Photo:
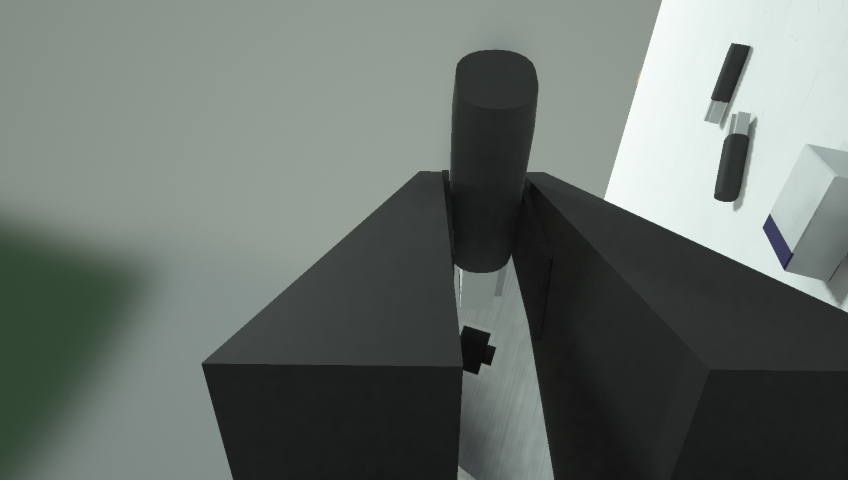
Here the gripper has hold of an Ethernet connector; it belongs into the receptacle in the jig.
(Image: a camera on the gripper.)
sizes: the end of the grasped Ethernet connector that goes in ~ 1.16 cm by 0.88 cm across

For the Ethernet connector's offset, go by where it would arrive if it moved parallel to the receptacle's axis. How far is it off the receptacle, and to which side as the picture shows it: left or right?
1 mm to the left
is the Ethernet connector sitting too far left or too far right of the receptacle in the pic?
too far left
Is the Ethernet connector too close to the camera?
No.
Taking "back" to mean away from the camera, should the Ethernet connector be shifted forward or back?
forward
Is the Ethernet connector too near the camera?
No
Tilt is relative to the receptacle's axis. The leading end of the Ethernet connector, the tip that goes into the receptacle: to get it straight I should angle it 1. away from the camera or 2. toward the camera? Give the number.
2
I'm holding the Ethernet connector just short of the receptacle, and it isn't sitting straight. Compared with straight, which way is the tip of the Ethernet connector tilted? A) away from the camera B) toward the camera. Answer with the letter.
A
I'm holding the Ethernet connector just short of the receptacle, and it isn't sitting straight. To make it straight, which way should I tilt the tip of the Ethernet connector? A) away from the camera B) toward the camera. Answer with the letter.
B
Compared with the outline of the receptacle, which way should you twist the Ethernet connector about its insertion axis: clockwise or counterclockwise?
Twist it clockwise.
